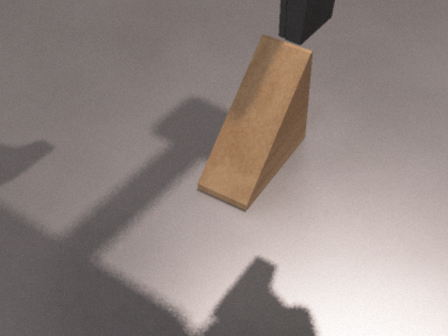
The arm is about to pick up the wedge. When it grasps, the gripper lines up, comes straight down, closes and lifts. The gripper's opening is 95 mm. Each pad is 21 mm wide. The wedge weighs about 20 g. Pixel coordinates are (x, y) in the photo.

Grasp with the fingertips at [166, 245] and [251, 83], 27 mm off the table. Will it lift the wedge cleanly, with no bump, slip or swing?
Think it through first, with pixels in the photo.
Way in: a finger hits the wedge at [278, 42].
Answer: No
